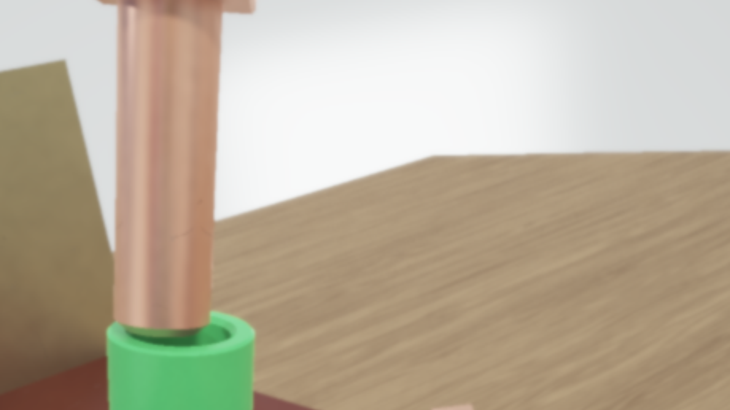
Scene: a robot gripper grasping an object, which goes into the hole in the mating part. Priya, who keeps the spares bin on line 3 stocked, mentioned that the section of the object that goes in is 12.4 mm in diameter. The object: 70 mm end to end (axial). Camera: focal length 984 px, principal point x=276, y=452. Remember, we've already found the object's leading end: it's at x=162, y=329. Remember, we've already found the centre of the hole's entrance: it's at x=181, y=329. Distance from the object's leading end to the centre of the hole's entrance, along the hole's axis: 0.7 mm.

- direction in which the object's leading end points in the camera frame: [-0.06, 0.95, 0.32]
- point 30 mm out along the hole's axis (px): x=180, y=87
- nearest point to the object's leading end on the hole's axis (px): x=181, y=324
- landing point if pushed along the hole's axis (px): x=162, y=334

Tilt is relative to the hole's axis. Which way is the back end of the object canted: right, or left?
It's canted right.

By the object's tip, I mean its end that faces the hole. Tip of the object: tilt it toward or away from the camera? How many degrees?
Away, 6°

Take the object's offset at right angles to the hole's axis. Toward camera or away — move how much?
2.2 mm away from the camera.

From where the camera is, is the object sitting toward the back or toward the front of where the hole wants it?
front
